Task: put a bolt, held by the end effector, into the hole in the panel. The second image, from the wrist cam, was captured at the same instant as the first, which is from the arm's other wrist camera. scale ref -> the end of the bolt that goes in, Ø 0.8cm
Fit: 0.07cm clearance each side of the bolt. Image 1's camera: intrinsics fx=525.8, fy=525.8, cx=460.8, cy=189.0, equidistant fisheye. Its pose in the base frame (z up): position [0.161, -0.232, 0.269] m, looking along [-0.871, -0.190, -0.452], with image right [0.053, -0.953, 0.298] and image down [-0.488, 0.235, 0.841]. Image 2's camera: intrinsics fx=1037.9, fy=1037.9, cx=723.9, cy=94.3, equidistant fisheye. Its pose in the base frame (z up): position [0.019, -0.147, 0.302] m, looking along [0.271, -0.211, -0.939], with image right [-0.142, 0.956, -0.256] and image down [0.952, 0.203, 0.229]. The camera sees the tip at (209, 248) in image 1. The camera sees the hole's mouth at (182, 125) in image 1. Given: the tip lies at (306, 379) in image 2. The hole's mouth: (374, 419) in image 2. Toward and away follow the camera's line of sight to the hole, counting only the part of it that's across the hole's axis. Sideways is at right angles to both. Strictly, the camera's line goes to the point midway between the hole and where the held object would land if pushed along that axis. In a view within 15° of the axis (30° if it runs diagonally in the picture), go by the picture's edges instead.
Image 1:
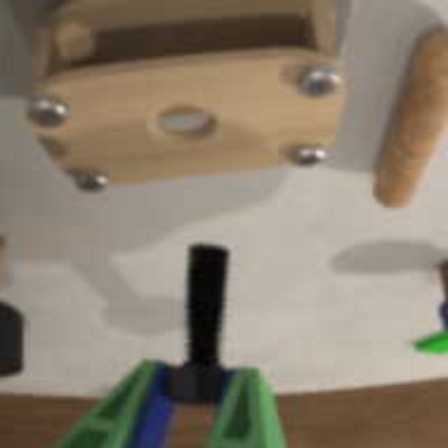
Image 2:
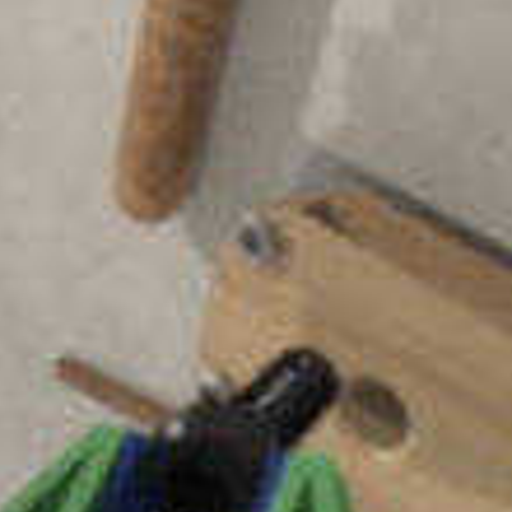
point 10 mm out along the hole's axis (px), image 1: (184, 179)
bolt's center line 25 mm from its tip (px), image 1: (203, 392)
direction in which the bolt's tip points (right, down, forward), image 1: [-0.04, -0.94, 0.33]
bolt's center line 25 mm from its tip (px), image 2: (206, 484)
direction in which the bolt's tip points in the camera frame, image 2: [-0.02, -0.10, 0.99]
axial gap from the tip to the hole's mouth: 17.7 mm
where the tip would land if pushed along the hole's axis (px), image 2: (387, 329)
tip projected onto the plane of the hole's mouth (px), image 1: (202, 158)

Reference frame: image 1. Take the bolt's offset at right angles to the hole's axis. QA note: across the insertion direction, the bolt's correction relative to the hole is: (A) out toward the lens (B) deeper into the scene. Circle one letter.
A

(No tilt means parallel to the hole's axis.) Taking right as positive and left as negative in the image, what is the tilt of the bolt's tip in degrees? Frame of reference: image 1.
11°

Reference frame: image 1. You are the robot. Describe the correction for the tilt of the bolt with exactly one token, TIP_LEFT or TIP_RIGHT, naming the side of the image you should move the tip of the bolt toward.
TIP_LEFT

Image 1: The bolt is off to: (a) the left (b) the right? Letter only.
b

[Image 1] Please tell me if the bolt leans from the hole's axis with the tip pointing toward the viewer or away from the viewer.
toward

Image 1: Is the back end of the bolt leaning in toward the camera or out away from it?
away

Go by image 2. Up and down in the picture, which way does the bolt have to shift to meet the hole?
Down

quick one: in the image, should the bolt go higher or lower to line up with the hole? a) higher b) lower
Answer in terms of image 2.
b
